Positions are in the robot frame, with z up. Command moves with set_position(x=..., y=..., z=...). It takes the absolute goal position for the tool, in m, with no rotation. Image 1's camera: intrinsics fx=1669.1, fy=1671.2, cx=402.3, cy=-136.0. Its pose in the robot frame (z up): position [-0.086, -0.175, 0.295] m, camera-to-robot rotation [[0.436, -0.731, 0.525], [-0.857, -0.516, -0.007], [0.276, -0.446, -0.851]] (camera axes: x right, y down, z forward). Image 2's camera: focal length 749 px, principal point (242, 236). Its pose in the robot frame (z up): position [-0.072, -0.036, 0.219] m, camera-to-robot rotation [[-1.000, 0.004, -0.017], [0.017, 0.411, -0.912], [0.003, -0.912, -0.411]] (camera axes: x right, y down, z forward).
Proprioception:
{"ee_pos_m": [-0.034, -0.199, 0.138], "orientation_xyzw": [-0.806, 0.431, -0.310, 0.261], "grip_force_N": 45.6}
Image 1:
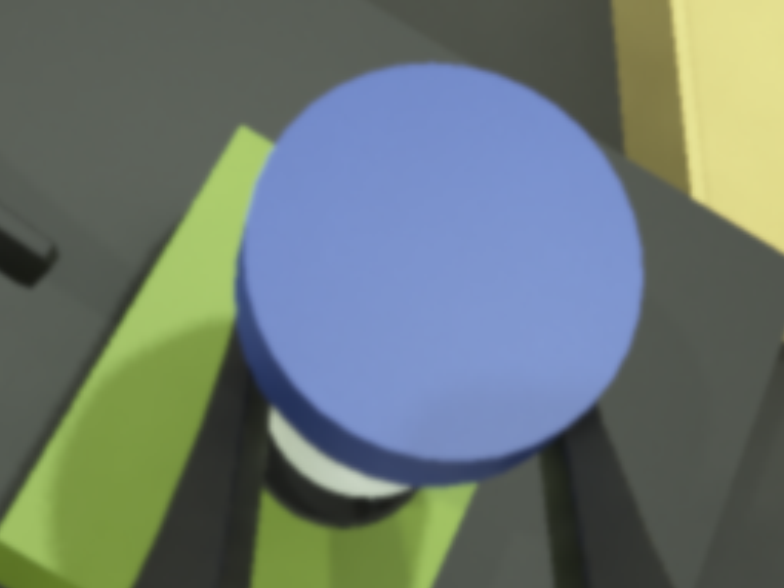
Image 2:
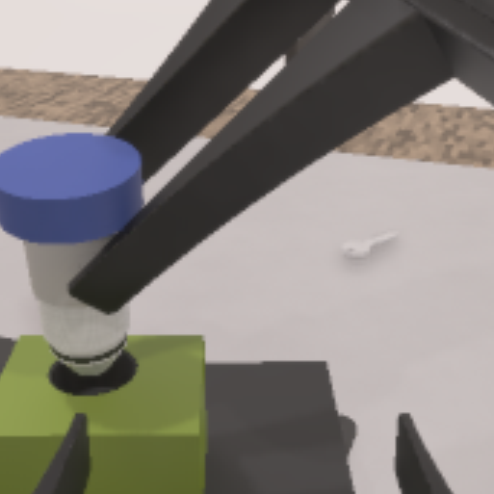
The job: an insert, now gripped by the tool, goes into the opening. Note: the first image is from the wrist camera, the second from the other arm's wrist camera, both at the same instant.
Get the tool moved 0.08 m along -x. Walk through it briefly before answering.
Now at [-0.034, -0.199, 0.138]
Move by [-0.080, 0.000, 0.000]
x: -0.034 - 0.080 = -0.114
y: -0.199 + 0.000 = -0.199
z: 0.138 + 0.000 = 0.138
So: set_position(x=-0.114, y=-0.199, z=0.138)
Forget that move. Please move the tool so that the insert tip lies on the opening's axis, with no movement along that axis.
set_position(x=-0.034, y=-0.199, z=0.138)
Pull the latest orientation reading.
[-0.806, 0.431, -0.310, 0.261]
